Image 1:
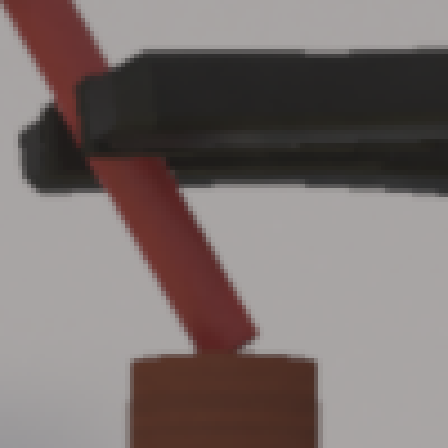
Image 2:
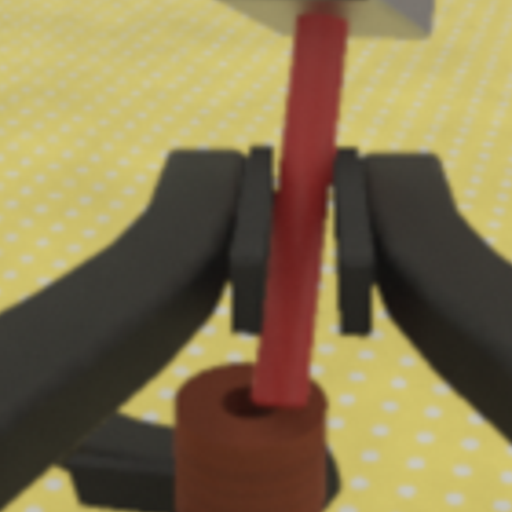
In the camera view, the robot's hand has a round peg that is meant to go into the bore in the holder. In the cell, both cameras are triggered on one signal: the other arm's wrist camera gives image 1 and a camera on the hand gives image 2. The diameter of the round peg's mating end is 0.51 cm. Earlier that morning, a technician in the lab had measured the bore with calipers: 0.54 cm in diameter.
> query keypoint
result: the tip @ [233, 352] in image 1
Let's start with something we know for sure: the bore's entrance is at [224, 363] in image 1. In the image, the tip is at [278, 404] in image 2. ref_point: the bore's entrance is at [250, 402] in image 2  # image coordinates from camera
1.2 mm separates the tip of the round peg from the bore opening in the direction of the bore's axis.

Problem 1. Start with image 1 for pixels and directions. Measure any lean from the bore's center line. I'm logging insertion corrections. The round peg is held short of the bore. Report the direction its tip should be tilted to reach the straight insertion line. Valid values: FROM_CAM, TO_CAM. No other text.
TO_CAM

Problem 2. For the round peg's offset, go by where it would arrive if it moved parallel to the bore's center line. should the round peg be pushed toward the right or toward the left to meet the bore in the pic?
toward the left

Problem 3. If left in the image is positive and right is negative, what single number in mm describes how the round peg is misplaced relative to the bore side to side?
-0.7 mm

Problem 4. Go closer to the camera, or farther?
Closer.

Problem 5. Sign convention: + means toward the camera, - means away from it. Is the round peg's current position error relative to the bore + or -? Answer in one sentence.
The error is -.

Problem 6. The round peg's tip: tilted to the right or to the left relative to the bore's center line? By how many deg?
29° right
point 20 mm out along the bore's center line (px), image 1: [224, 105]
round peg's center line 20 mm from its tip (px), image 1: [107, 126]
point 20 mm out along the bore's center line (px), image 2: [252, 206]
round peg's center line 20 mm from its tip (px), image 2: [303, 185]
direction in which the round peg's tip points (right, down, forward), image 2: [-0.11, 0.98, -0.17]
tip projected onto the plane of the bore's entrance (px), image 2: [278, 415]
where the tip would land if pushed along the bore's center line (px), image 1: [233, 367]

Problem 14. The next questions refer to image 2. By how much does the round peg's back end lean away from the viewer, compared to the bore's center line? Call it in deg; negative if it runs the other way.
30

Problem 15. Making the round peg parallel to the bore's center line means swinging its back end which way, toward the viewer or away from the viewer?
toward
